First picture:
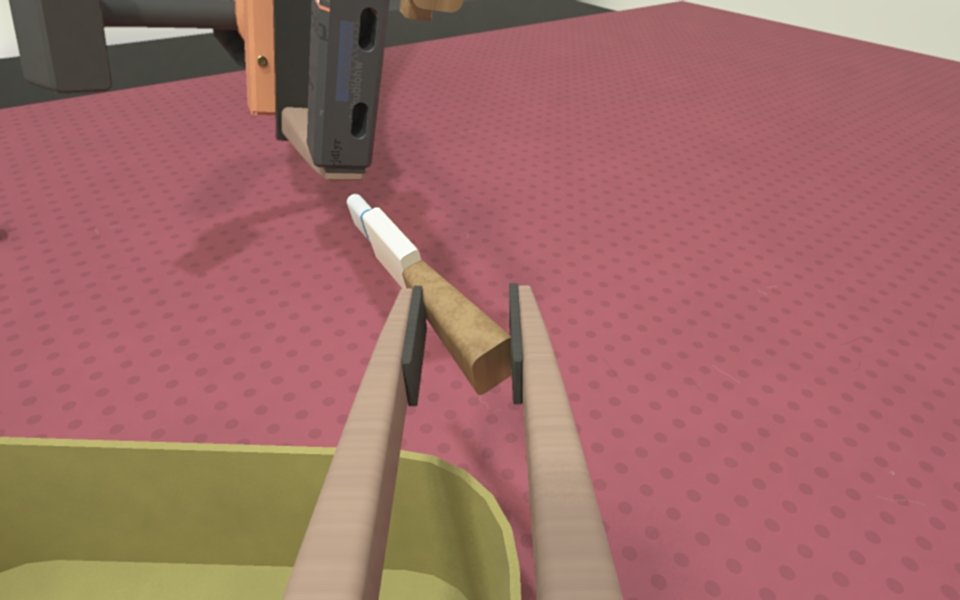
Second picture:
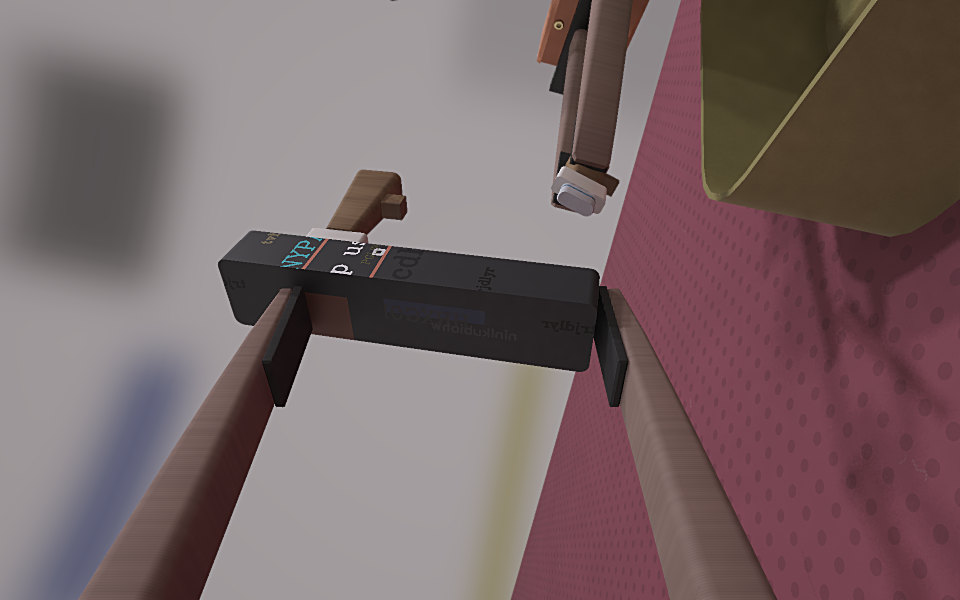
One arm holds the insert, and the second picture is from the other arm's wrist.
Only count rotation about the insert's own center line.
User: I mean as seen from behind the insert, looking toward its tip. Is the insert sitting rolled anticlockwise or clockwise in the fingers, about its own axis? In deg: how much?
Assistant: 4° anticlockwise

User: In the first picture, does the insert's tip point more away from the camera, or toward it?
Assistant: away

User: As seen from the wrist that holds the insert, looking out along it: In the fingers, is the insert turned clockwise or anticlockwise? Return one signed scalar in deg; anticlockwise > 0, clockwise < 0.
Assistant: 4
